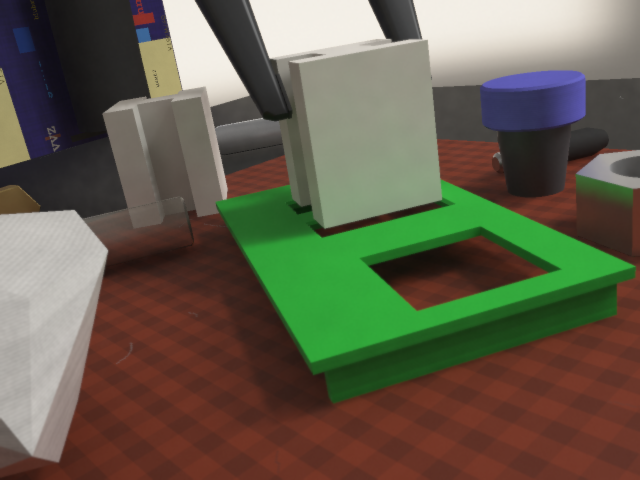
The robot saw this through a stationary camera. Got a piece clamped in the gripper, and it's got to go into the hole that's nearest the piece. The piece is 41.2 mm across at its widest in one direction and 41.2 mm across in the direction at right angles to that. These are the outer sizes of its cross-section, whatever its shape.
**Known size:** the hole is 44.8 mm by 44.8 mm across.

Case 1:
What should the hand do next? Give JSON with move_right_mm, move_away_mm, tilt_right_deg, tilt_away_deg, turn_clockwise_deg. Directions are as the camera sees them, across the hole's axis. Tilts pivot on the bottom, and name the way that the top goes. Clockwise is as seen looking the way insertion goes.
{"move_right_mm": 0.4, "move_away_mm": -1.0, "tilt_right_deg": 0, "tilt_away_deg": 0, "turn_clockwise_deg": 0}
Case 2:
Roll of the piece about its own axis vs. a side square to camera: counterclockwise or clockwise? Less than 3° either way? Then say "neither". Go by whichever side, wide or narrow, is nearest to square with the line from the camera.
Counterclockwise
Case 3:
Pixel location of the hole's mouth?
(364, 203)
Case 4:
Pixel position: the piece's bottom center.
(362, 199)
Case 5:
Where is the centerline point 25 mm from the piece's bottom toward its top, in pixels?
(353, 129)
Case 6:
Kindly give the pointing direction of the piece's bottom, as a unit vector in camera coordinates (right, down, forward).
[0.15, 0.93, 0.34]
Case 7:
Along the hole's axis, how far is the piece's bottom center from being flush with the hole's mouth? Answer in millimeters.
1 mm
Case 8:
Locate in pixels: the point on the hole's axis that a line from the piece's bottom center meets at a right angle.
(363, 199)
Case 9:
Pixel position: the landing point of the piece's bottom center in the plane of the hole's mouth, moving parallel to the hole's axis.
(363, 202)
